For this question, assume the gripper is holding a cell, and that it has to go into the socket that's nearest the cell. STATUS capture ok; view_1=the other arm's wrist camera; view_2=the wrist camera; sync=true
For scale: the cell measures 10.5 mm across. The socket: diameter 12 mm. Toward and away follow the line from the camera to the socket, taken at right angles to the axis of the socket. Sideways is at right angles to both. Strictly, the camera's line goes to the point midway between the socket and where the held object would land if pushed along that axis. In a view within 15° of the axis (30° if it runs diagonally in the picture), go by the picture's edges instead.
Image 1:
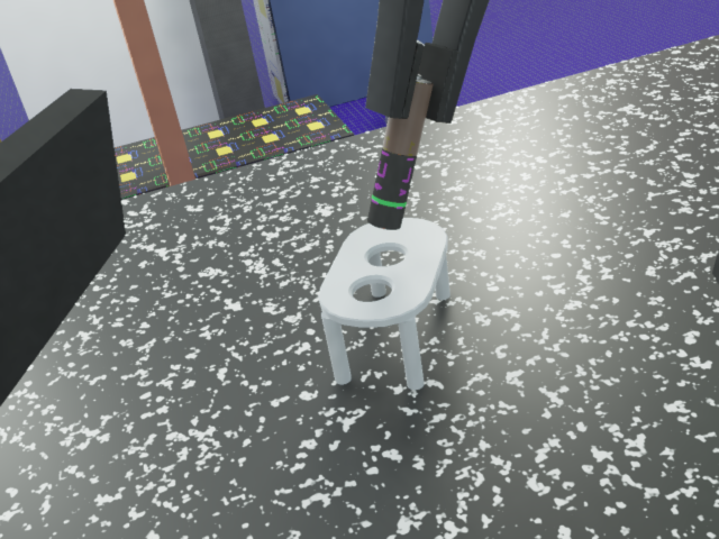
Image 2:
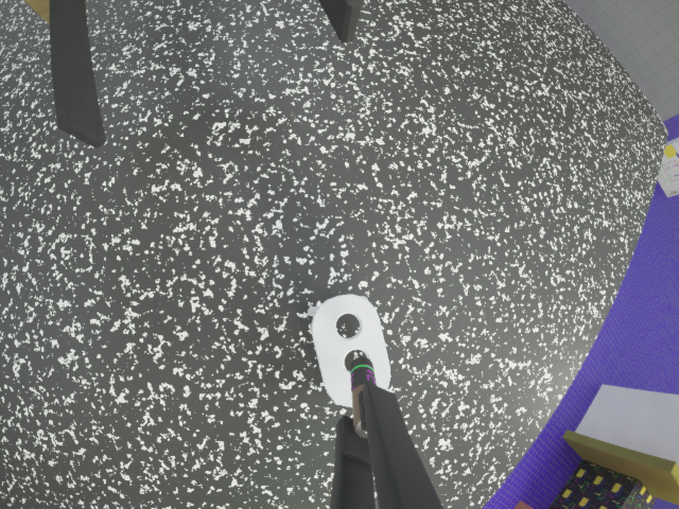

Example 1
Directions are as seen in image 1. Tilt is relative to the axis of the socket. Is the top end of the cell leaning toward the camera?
No
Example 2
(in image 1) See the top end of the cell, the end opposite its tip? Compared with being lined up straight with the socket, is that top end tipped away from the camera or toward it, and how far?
Away from the camera, 14.0 degrees.
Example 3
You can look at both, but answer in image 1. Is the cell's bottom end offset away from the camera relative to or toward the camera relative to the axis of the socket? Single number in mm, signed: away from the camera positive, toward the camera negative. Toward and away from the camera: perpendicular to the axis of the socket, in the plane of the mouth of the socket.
0.4
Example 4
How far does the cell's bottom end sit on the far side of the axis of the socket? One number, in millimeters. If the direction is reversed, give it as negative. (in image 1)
0.4
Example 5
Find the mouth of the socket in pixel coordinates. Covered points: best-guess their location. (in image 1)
(386, 254)
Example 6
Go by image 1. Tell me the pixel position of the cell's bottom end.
(383, 225)
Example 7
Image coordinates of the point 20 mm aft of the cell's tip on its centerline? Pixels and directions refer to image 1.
(397, 160)
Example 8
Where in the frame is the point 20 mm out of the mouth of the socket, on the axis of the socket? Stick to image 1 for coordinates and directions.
(377, 197)
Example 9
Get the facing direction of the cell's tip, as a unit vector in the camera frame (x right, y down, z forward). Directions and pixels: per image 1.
[-0.20, 0.93, 0.32]
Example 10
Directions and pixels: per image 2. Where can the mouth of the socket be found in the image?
(356, 362)
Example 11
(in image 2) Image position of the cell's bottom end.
(361, 366)
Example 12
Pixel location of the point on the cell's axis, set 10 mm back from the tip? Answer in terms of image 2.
(362, 378)
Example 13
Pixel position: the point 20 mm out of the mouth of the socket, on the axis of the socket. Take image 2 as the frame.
(368, 368)
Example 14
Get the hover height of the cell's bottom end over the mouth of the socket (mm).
10.2 mm
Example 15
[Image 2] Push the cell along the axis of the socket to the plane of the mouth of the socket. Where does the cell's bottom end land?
(356, 363)
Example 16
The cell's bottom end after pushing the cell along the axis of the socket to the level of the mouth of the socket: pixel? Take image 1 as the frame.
(388, 253)
